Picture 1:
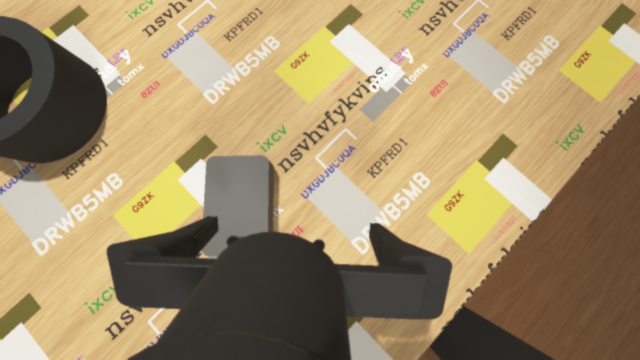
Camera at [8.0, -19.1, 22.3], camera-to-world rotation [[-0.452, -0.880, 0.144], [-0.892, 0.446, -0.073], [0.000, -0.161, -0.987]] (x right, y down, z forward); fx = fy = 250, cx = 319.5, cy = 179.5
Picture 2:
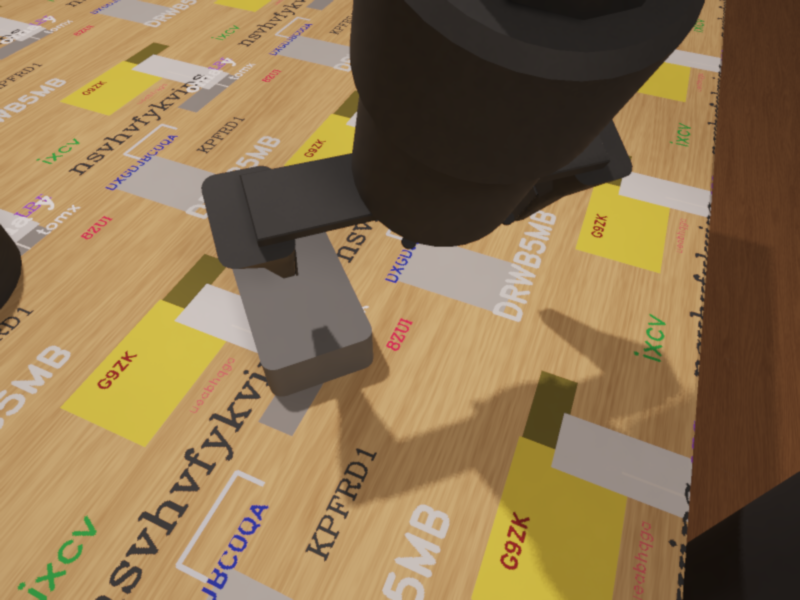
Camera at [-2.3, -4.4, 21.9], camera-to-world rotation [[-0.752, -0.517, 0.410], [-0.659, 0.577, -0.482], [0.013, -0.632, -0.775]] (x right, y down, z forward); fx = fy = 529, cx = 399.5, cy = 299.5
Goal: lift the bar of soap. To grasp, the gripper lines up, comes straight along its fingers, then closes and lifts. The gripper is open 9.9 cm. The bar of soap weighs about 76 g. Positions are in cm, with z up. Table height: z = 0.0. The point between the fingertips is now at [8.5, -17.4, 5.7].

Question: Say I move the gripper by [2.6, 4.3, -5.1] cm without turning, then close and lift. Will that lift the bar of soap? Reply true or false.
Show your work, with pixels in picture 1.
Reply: Open fingertips: [184, 218] and [299, 223]
Their height above the table: 0.6 cm
Way in: clear.
The fingers overlap it by 2.2 cm from their tips.
Width at the pads: 5.1 cm
Once gripped, the pads press on it head-on.
Weight: about 76 g
Center of mass: [240, 205]
The pads can hold that.
Answer: true

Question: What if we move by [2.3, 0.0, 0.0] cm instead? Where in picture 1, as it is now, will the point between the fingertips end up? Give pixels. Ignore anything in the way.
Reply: [278, 195]

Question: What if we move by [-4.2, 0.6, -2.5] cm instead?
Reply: [314, 282]

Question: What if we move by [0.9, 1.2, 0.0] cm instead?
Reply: [271, 222]
